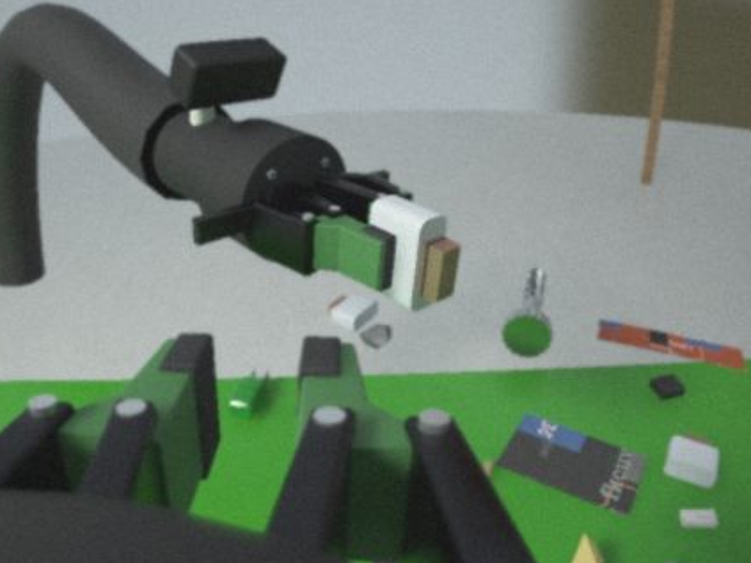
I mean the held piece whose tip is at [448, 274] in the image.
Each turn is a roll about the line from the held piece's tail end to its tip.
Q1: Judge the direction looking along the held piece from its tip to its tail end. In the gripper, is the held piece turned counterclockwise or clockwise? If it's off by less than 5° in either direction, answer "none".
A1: none
